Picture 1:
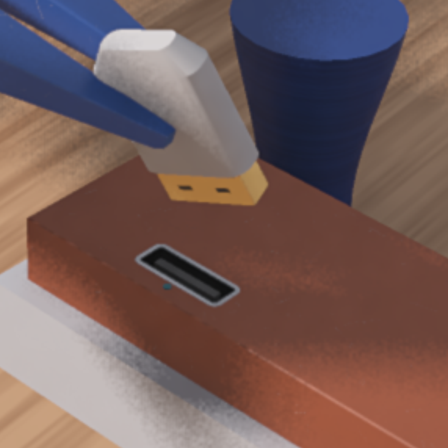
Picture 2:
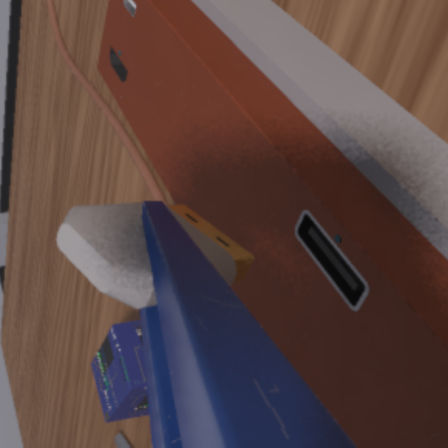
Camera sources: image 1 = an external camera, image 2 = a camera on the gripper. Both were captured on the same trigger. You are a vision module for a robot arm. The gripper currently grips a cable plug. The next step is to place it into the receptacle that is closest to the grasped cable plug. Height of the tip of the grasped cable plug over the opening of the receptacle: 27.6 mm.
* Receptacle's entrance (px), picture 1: [187, 274]
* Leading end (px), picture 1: [219, 192]
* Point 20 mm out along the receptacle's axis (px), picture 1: [189, 203]
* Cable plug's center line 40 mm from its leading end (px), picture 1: [143, 51]
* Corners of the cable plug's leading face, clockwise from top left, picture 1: [185, 178], [269, 183], [254, 206], [170, 200]
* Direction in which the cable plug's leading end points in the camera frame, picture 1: [0.39, 0.71, 0.59]
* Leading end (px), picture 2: [212, 240]
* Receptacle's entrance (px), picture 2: [328, 257]
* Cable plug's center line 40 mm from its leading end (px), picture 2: [95, 255]
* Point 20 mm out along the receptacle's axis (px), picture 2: [257, 267]
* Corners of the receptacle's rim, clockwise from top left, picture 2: [305, 211], [367, 287], [354, 308], [296, 232]
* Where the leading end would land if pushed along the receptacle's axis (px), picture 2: [308, 229]
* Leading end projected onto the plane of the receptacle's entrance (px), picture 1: [214, 292]
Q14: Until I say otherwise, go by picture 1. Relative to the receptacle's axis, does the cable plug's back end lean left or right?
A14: Left
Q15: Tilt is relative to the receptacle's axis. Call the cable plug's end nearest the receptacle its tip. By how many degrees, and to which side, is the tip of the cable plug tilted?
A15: 24.9° to the right
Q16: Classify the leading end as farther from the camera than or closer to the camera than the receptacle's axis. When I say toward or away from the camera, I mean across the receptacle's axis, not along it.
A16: Closer
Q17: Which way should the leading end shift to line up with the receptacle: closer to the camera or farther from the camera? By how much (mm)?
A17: Farther, 6.3 mm
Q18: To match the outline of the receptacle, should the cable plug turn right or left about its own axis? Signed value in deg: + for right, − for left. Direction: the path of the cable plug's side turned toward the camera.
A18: -11.0
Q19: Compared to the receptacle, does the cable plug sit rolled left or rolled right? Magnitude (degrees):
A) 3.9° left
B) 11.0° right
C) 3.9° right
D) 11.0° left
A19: B
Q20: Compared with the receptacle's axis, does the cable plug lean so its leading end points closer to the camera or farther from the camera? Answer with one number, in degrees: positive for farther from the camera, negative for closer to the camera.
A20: 4.3
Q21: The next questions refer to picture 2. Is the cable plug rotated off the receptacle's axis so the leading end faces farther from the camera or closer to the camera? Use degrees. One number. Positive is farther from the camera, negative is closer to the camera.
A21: 25.3
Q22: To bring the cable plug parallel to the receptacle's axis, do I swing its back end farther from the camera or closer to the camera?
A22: Farther
